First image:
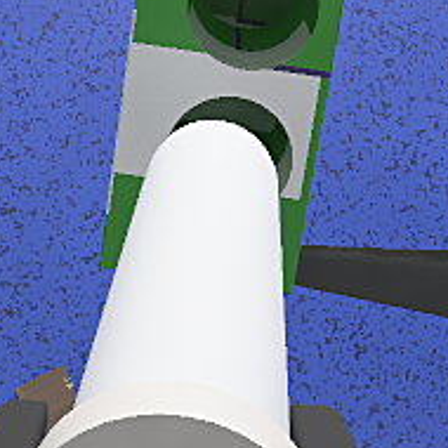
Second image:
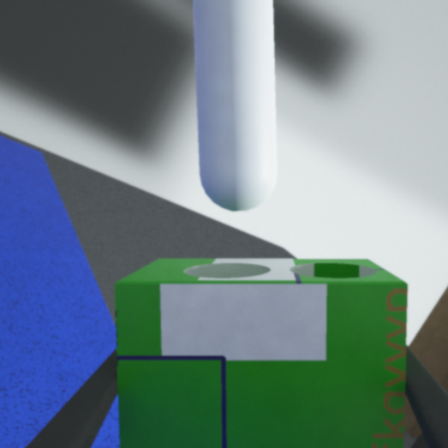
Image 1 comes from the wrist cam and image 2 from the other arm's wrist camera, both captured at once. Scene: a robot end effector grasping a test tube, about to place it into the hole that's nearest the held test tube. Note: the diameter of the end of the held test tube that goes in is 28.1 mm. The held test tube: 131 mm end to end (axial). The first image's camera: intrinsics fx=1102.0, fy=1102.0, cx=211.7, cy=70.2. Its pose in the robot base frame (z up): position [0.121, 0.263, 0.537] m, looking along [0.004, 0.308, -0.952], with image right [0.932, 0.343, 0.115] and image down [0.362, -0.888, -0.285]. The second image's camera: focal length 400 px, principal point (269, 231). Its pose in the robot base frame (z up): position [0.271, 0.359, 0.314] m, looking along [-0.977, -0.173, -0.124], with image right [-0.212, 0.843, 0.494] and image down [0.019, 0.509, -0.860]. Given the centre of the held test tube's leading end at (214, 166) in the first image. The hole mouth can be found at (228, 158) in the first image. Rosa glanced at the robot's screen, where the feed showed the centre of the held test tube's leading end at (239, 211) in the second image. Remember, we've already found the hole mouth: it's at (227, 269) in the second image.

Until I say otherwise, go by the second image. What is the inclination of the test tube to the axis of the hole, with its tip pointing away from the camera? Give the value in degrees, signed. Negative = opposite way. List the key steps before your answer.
Tip at (239, 211)
50 mm back along its center line: (235, 72)
If it were straight, that would be at (238, 71)
The difference has a component of 1.2 px further from the camera
At about 0.88 px/mm, that's 1.2 / 0.88 = 1.4 mm
Its back end leans asin(1.4 / 50) = 2° that way, so its tip points nearer to the camera
=> -2
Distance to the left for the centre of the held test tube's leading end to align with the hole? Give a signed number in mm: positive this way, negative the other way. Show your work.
Tip at (239, 211), hole at (227, 269)
Gap along the axis ≈ 21.0 mm
Pushed straight in, it lands at (239, 267)
Its miss has a component of 12.1 px to the right
Scale that way ≈ 2.74 px/mm
Offset = 12.1 / 2.74 = 4.4 mm
=> 4.4
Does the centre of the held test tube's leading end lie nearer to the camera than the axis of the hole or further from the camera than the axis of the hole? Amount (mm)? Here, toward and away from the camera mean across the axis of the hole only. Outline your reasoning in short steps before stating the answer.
The second image: tip at (239, 211), hole at (227, 269)
The first image: tip at (214, 166), hole at (228, 158)
Let g be the gap along the axis, d the offset away from the second image's camera, and s the offset to the right in the second image
s ≈ 4.4 mm
In the second image it looks 21.3 mm out along the axis: 0.98 g + 0.18 d = 21.3
In the first image it looks -3.2 mm across the axis (right is positive): -1.0 d + 0.07 s = -3.2
Solving: g = 21.1 mm, d = 3.5 mm
=> Further, 3.5 mm
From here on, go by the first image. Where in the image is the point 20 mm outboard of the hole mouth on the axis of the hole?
(228, 184)
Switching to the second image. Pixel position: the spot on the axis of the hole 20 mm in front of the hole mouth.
(227, 214)
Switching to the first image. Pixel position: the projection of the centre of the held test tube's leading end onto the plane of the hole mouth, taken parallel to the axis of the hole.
(215, 140)
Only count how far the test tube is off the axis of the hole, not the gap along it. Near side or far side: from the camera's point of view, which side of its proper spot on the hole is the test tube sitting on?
Near side
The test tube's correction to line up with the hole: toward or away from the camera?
Away
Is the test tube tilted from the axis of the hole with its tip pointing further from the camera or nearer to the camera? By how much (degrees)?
Nearer, 1 degree
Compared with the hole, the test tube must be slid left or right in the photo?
Right
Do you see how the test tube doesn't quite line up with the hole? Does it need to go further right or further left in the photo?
It needs to go further right.
